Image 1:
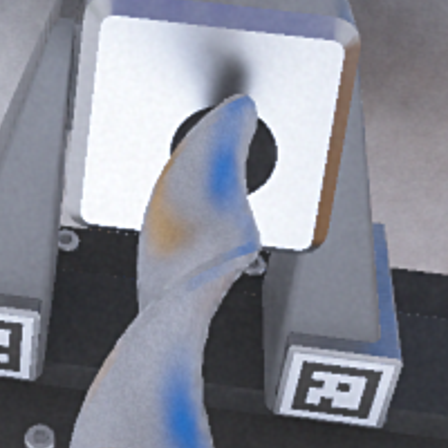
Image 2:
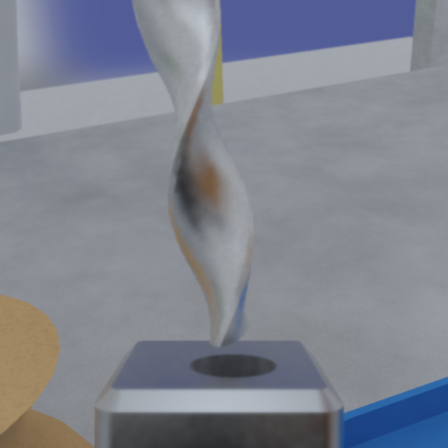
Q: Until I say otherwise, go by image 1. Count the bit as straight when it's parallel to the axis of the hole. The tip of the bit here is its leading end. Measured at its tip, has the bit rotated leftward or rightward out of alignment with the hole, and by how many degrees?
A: Rightward, 10°

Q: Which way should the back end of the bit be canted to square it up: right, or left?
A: It should be canted right.

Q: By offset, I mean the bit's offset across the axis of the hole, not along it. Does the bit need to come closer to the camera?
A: No.

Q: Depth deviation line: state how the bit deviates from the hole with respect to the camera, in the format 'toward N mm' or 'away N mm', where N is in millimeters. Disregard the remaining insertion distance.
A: toward 4 mm

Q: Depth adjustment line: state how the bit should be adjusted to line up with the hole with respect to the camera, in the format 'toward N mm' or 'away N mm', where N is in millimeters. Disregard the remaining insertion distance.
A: away 4 mm

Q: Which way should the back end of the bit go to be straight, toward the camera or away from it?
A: Toward the camera, by 4°.

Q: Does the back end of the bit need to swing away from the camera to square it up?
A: No
